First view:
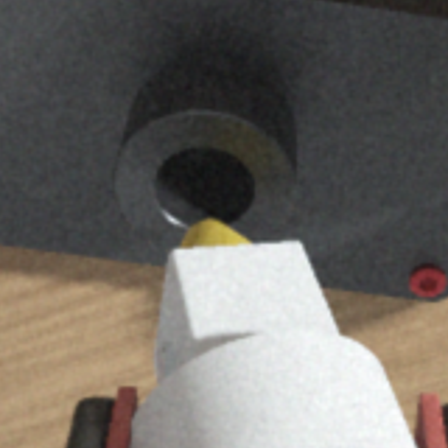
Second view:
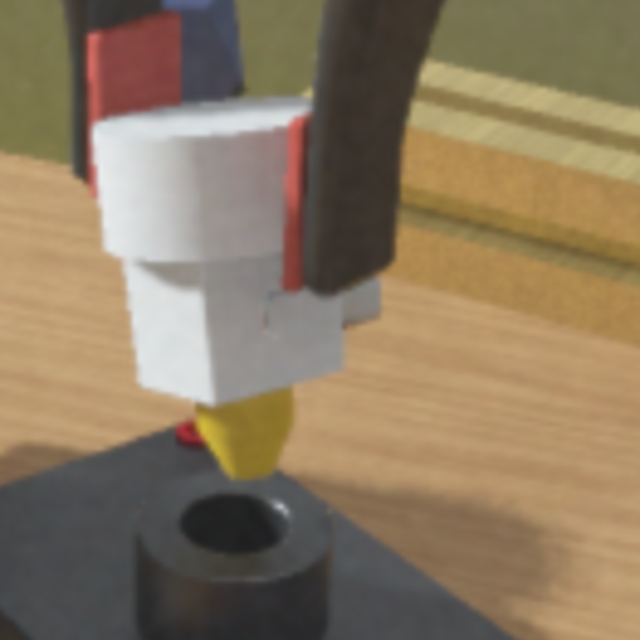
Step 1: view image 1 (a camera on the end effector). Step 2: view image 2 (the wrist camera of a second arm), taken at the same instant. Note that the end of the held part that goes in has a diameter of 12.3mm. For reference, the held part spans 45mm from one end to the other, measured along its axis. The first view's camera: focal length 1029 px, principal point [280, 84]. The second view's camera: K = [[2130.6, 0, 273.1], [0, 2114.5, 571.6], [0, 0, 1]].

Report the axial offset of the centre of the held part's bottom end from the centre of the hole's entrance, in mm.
6
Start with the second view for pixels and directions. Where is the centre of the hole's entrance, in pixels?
[234, 522]
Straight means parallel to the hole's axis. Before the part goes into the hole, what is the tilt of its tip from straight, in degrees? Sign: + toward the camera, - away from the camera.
+15°
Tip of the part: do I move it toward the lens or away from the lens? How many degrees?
Away from the lens, 15°
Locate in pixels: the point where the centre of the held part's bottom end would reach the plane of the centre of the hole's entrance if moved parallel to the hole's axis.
[250, 510]
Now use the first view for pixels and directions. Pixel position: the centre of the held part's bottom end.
[205, 236]
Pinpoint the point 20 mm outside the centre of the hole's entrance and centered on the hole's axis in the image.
[191, 287]
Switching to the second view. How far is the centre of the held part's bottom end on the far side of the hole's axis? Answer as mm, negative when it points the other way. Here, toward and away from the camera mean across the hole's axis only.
3
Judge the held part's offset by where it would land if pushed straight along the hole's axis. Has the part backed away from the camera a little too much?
Yes
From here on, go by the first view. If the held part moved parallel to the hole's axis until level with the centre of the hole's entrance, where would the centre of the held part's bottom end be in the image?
[208, 209]
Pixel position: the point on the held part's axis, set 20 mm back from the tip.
[239, 351]
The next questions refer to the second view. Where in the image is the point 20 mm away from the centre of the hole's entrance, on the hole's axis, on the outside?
[239, 385]
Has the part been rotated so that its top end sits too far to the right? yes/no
no
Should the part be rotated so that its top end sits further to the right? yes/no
yes
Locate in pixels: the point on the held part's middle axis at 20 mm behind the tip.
[237, 317]
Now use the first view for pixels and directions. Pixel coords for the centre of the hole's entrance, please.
[204, 190]
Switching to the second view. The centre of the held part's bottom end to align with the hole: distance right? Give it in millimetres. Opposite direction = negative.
-2
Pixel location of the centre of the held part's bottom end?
[251, 472]
